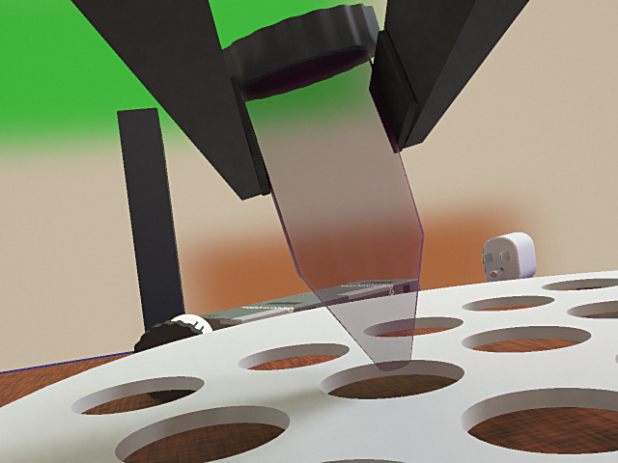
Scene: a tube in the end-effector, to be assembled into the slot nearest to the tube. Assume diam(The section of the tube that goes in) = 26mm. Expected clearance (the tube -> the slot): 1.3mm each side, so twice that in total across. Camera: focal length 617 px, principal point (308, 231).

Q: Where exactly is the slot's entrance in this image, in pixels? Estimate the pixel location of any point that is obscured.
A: (390, 377)

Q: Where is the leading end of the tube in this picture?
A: (395, 364)

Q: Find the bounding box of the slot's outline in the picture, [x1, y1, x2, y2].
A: [319, 359, 463, 399]

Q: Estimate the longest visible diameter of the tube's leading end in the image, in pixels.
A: 33

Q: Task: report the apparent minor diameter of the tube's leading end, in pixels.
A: 11

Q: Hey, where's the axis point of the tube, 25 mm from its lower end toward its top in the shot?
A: (357, 245)

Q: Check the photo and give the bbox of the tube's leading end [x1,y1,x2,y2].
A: [379, 357, 410, 371]

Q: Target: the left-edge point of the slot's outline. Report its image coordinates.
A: (319, 384)

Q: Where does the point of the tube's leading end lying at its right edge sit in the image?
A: (410, 359)

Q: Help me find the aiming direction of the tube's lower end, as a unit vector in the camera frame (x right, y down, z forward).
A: [0.31, 0.95, 0.08]

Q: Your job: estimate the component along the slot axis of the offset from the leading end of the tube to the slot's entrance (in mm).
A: 2.4

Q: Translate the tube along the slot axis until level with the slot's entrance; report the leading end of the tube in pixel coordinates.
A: (396, 376)

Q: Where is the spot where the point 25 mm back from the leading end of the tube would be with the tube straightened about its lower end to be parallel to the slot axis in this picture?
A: (379, 240)

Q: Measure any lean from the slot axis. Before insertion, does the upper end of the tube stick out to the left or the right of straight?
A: left

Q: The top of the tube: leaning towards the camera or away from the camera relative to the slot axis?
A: towards

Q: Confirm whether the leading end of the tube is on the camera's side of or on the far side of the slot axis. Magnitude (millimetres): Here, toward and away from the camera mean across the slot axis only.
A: 0.6 mm to the far side
